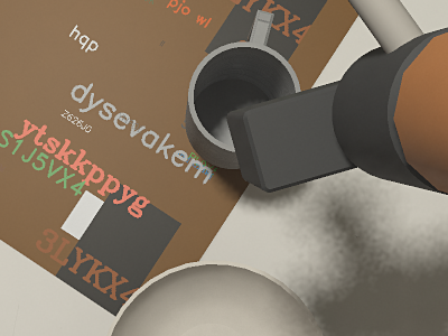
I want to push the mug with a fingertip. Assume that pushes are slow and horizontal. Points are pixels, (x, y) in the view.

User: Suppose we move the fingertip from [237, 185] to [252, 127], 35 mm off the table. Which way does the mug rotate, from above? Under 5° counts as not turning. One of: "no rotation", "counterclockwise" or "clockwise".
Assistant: counterclockwise
